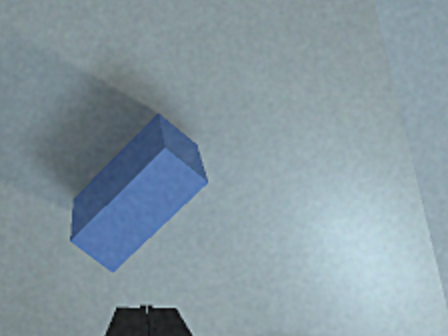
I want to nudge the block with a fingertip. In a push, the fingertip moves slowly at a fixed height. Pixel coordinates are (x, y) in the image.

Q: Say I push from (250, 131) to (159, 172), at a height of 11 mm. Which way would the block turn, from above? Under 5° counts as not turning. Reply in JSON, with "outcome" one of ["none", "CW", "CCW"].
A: {"outcome": "none"}

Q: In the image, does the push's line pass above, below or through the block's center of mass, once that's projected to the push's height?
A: Through it

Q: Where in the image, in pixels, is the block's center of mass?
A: (136, 191)

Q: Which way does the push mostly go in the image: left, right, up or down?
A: left
